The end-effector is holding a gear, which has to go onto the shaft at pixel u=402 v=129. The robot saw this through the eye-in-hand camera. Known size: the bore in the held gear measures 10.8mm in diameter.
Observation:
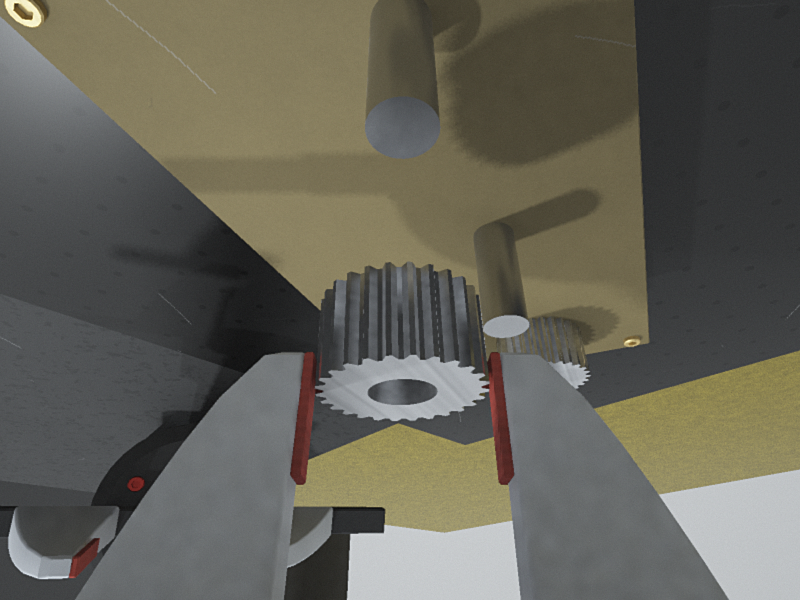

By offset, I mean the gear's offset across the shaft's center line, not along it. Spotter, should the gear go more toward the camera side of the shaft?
Yes
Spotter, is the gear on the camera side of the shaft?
No
